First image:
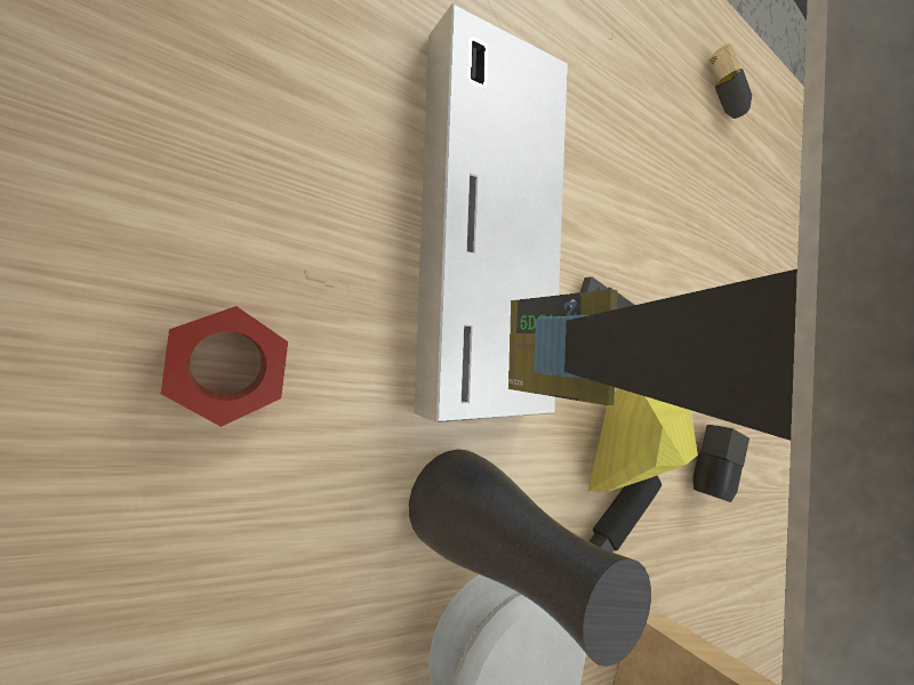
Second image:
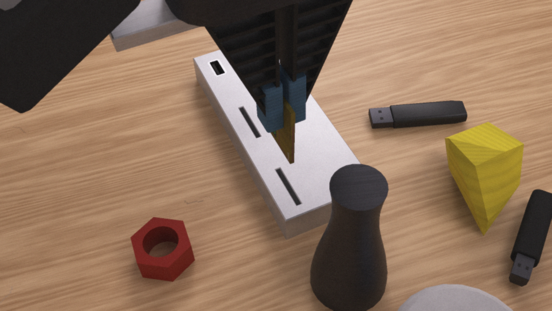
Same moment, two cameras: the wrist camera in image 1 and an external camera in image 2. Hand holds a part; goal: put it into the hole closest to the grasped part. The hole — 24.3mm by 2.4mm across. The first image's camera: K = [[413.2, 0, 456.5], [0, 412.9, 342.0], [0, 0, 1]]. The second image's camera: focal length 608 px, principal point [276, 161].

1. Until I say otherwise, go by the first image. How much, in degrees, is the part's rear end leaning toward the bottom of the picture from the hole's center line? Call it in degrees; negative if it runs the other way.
-1
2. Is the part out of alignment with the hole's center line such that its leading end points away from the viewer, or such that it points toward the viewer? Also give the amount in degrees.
2° toward
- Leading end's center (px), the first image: [512, 344]
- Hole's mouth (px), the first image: [466, 364]
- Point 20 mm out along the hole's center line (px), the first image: [505, 369]
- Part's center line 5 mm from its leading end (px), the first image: [524, 345]
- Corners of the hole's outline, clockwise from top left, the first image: [464, 326], [471, 326], [468, 402], [462, 402]
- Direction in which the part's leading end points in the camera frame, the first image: [-0.54, -0.01, 0.84]
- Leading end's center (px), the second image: [281, 146]
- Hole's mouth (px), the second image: [288, 185]
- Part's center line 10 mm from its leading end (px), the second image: [281, 131]
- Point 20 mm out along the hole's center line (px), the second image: [287, 159]
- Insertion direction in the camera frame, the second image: [0.03, 0.64, 0.77]
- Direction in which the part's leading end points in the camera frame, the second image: [0.00, 0.66, 0.76]
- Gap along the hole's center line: 0.0227 m
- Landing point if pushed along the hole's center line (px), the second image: [282, 176]
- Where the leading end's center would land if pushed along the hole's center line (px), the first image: [467, 343]
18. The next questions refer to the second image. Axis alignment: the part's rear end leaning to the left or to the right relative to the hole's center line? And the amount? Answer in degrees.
2° right
